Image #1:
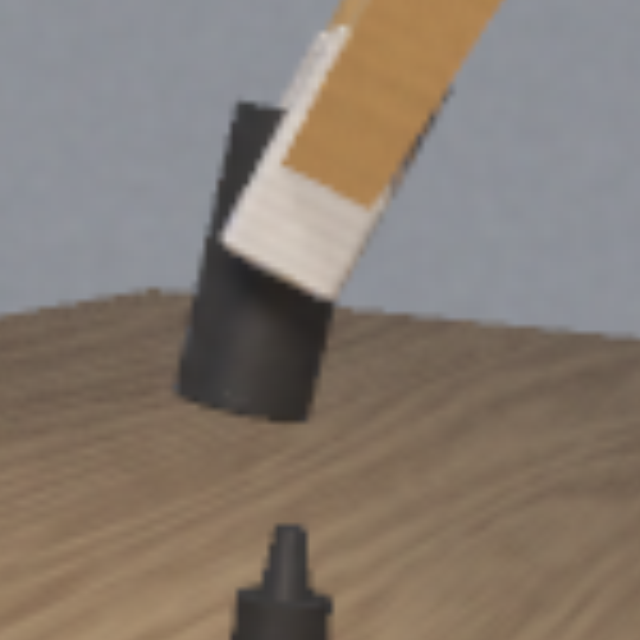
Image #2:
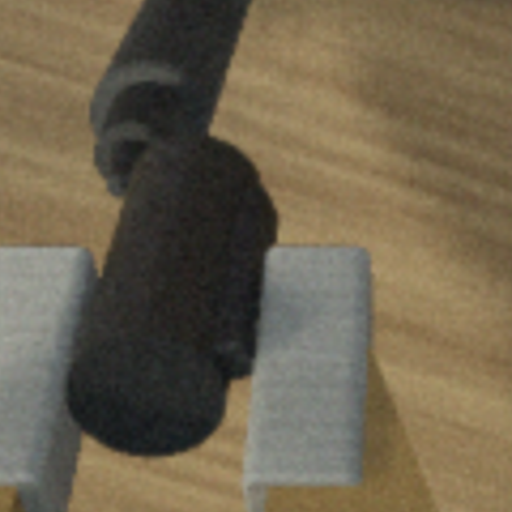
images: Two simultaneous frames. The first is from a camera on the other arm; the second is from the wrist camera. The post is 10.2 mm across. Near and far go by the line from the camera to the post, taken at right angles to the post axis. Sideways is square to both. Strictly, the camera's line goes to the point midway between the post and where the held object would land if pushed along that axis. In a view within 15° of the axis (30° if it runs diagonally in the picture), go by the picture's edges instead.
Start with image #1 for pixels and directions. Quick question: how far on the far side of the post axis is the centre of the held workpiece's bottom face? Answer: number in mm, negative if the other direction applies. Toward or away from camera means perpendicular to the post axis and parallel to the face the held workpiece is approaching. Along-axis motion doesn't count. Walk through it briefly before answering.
Image #1: leading end at [240, 406], post at [290, 527]
Image #2: leading end at [197, 186], post at [119, 186]
Let g be the gap along the axis, d the offset away from image #1's camera, and s the offset to the right in image #1
s ≈ -5.9 mm
In image #1 it looks 11.7 mm out along the axis: 0.98 g + 0.19 d = 11.7
In image #2 it looks 7.5 mm across the axis (right is positive): 0.93 d + 0.36 s = 7.5
Solving: g = 9.9 mm, d = 10.3 mm
=> 10.3
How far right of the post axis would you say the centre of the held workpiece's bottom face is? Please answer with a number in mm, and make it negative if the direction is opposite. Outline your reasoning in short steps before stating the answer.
Leading end at [240, 406], post at [290, 527]
Gap along the axis ≈ 9.9 mm
Pushed straight on, it lands at [232, 503]
Its miss has a component of 59.9 px left
Scale that way ≈ 10.2 px/mm
Offset = 59.9 / 10.2 = 5.9 mm
=> -5.9
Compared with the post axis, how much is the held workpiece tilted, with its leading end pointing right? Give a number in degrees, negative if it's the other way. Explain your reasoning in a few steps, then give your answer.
Leading end at [240, 406]
10 mm back along its center line: [262, 308]
If it were straight, that would be at [248, 306]
The difference has a component of 13.9 px right
At about 10.15 px/mm, that's 13.9 / 10.15 = 1.4 mm
Its rear end leans asin(1.4 / 10) = 8° that way, so its leading end points left
=> -8
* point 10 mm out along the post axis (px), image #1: [299, 425]
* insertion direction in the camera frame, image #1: [-0.06, 0.97, 0.22]
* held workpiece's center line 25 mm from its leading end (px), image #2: [154, 361]
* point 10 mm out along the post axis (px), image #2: [99, 233]
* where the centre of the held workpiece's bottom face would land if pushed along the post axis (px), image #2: [211, 142]
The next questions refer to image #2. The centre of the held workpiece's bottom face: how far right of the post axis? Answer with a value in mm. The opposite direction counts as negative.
7.9
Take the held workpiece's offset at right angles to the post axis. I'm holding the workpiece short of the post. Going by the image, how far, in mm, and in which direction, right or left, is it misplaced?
7.9 mm, right
